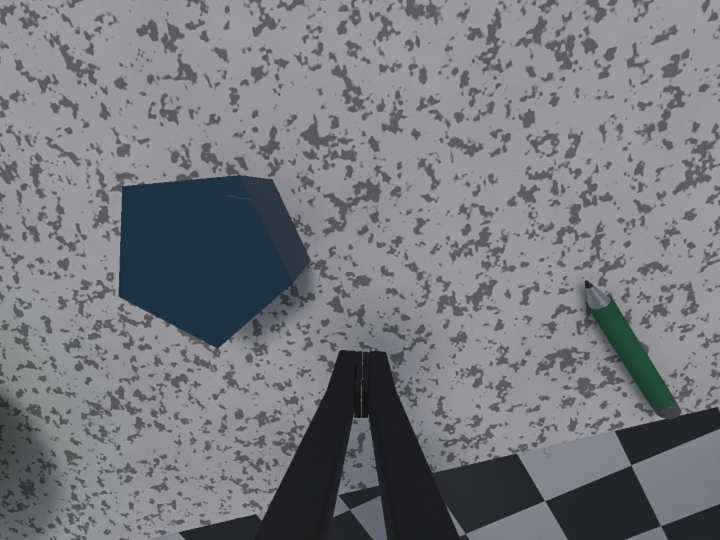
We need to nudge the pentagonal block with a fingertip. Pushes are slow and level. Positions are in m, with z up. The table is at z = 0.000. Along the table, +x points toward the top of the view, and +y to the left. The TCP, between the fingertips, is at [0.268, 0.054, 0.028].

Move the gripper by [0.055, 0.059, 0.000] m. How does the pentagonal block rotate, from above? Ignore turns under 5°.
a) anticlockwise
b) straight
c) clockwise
a

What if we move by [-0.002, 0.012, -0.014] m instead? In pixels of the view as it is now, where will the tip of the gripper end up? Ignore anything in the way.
[337, 351]

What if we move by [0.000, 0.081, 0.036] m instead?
[104, 421]

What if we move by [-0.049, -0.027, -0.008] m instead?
[417, 443]
